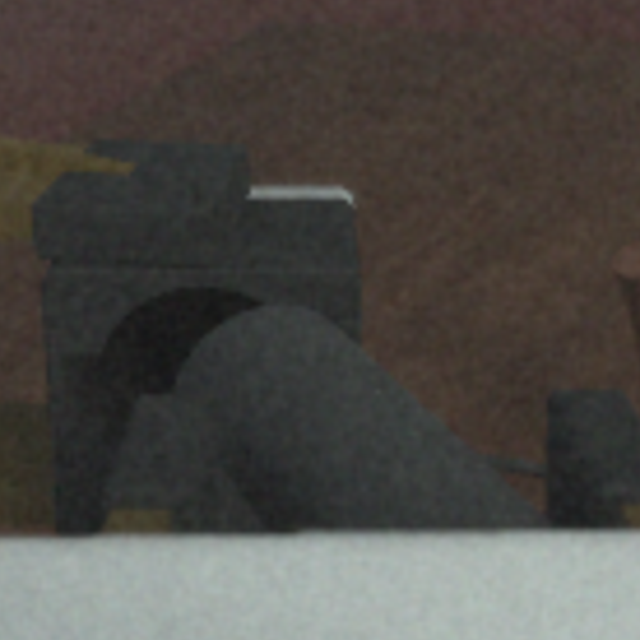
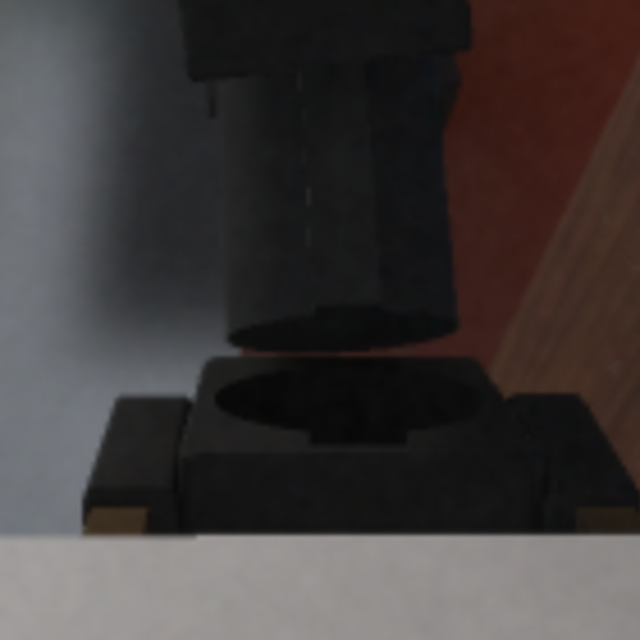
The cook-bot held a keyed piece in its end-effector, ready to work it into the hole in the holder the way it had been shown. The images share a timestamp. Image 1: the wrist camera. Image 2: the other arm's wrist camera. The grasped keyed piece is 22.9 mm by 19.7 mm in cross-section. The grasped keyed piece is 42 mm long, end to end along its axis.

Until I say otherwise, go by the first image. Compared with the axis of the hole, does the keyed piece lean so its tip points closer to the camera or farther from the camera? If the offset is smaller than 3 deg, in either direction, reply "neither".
farther
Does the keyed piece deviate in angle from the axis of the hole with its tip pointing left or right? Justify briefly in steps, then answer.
Tip at [268, 401]
20 mm back along its center line: [347, 495]
If it were straight, that would be at [260, 515]
The difference has a component of 84.5 px right
At about 11.95 px/mm, that's 84.5 / 11.95 = 7.1 mm
Its tail end leans asin(7.1 / 20) = 21° that way, so its tip points left
So: left
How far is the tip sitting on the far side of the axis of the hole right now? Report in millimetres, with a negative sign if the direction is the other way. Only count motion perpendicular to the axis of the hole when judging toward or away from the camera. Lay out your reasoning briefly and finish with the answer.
The first image: tip at [268, 401], hole at [204, 386]
The second image: tip at [342, 334], hole at [349, 396]
Let g be the gap along the axis, d the offset away from the first image's camera, and s the offset to the right in the first image
s ≈ 6.4 mm
In the first image it looks 0.5 mm out along the axis: 0.46 g + 0.88 d - 0.05 s = 0.5
In the second image it looks 5.2 mm out along the axis: 0.97 g - 0.02 d + 0.24 s = 5.2
Solving: g = 3.8 mm, d = -1.0 mm
So: -1.0
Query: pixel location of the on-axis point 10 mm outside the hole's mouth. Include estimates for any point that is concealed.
[195, 436]
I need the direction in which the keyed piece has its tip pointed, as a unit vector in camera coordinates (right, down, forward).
[-0.38, -0.23, 0.90]
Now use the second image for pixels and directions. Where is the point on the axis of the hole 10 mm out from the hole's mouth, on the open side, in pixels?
[349, 273]
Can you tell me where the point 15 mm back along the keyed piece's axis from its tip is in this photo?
[331, 166]
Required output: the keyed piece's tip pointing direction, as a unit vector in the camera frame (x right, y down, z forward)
[0.05, 0.96, -0.29]
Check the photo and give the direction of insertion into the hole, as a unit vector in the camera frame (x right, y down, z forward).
[0.00, 1.00, 0.08]
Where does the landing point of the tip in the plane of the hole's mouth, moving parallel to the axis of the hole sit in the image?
[342, 378]
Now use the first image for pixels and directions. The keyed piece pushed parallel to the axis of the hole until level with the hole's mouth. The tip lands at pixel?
[269, 383]
